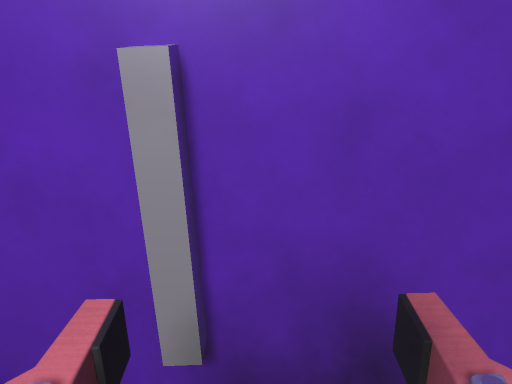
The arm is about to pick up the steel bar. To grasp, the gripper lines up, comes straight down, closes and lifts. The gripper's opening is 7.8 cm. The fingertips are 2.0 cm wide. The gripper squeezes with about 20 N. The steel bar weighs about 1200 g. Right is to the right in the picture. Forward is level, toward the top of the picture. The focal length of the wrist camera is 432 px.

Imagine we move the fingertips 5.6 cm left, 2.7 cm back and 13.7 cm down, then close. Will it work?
Yes.
